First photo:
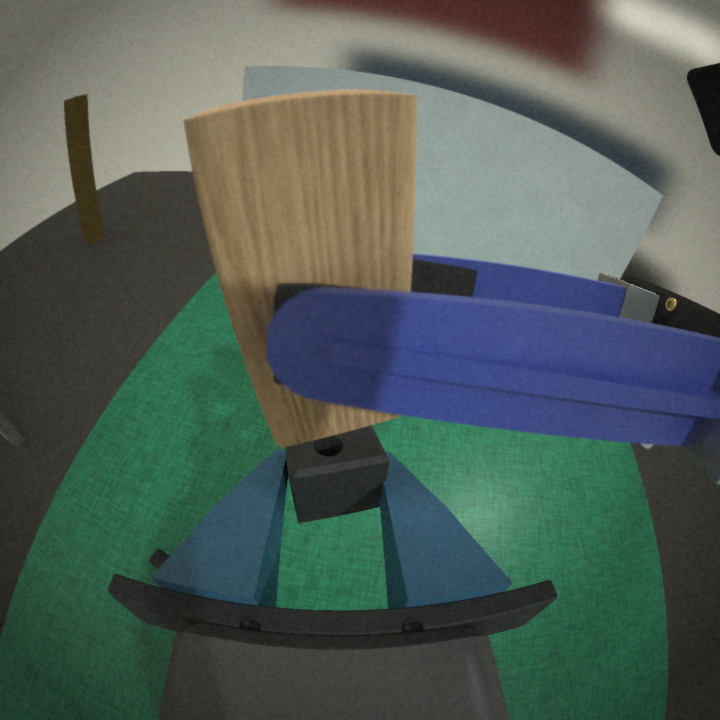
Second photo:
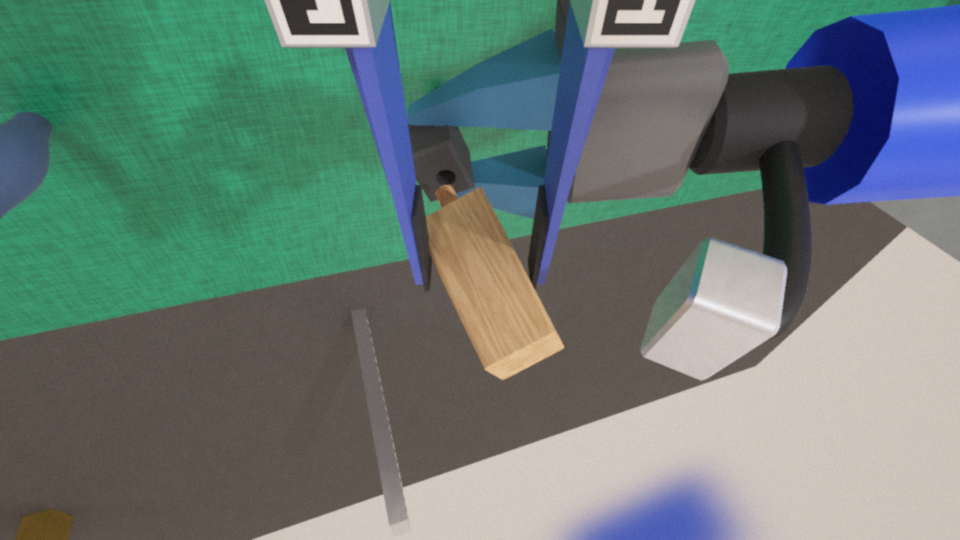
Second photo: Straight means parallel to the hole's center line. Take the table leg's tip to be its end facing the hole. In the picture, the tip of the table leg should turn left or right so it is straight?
right

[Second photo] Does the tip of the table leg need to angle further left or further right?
Further right

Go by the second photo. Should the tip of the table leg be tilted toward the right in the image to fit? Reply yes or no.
yes

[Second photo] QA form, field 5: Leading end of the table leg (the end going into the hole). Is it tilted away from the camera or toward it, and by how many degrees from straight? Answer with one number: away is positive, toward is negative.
-4°

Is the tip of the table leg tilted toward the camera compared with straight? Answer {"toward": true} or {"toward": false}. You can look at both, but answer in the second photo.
{"toward": true}

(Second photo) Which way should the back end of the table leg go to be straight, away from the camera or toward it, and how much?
Toward the camera, 4 degrees.

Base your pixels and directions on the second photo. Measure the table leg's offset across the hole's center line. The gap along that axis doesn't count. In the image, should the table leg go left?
No

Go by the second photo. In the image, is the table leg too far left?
Yes

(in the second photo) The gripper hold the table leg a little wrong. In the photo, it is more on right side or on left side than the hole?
Left side
